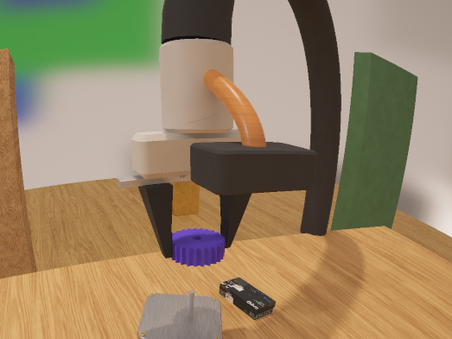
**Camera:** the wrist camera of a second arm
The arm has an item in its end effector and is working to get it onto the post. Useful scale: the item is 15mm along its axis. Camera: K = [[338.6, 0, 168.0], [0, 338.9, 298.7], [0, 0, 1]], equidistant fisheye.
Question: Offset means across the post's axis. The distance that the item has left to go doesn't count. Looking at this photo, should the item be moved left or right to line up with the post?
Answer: It should be moved left.
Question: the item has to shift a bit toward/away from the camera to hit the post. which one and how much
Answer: toward, 3.0 mm
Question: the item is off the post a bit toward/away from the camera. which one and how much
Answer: away, 3.0 mm
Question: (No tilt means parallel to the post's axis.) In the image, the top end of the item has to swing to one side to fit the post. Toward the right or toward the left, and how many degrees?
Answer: Toward the right, 2°
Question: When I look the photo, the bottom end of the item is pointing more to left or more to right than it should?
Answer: right
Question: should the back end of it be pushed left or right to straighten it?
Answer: right
